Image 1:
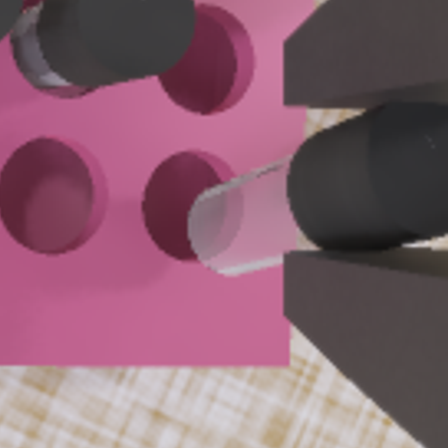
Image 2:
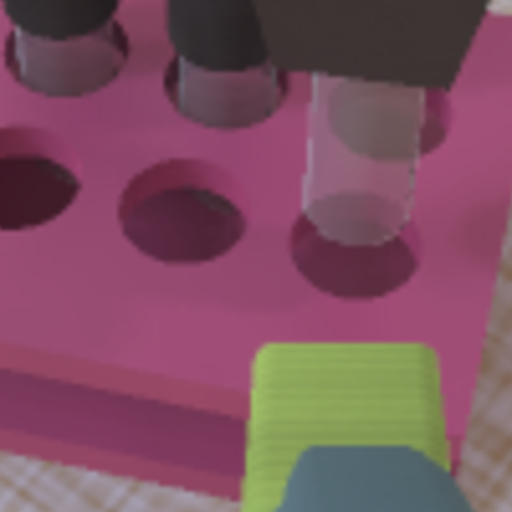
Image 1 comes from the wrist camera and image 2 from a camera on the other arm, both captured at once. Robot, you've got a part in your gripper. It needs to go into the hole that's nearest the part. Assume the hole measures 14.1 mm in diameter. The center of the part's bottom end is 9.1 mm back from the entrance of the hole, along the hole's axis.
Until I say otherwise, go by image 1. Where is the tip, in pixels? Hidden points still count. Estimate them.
(225, 230)
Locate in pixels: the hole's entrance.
(194, 206)
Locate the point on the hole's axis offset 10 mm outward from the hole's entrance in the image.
(229, 208)
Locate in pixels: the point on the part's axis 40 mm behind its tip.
(422, 166)
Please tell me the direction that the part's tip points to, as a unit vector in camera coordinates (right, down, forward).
[-0.55, 0.17, 0.82]
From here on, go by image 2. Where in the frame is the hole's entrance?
(355, 244)
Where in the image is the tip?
(356, 213)
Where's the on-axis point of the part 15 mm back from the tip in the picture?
(367, 98)
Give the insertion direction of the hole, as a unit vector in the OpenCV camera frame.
[-0.05, 0.60, 0.80]
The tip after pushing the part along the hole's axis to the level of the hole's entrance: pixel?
(351, 264)
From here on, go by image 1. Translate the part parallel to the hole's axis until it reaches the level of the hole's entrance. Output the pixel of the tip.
(193, 227)
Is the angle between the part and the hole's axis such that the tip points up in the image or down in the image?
Down
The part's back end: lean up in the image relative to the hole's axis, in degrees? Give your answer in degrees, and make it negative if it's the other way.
10
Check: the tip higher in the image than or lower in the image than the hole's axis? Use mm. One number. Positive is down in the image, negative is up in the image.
3
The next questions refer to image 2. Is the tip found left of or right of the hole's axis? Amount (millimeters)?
0 mm
